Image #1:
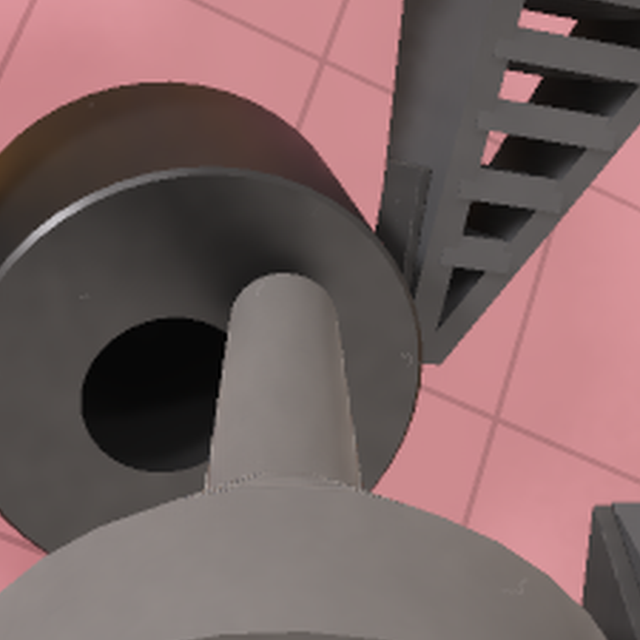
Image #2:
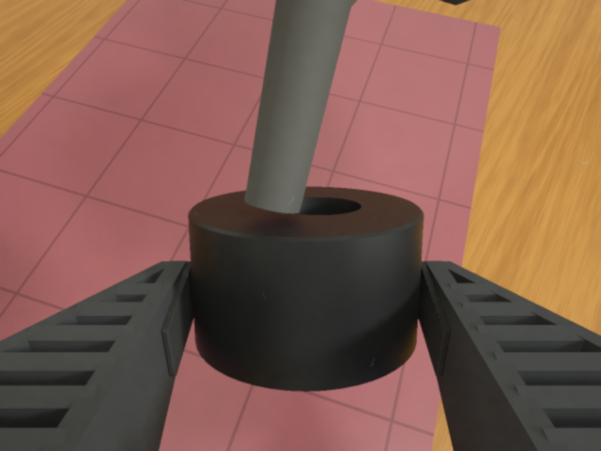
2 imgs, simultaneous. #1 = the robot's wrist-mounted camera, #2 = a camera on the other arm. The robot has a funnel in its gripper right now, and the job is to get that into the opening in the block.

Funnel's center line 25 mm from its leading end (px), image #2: [306, 39]
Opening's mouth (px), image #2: [319, 205]
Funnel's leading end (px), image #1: [283, 321]
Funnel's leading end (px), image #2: [272, 206]
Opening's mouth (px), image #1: [169, 397]
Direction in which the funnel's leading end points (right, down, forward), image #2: [-0.21, 0.96, 0.17]
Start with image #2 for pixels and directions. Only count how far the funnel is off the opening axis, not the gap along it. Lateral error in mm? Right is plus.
-8 mm
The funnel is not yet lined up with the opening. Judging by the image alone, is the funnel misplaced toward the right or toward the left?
Toward the left
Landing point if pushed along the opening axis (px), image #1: [278, 312]
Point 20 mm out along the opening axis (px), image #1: [211, 530]
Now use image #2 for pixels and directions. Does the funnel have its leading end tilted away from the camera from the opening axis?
No
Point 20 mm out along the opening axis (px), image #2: [319, 85]
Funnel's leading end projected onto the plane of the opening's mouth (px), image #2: [272, 217]
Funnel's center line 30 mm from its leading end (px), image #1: [283, 535]
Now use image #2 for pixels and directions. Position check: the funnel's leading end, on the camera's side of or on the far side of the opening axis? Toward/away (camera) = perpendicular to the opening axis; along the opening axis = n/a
Camera's side
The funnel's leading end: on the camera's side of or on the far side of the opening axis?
Camera's side
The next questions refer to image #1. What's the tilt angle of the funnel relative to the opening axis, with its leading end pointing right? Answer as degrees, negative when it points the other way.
12
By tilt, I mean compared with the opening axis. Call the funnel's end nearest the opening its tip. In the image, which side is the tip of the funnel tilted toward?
Right
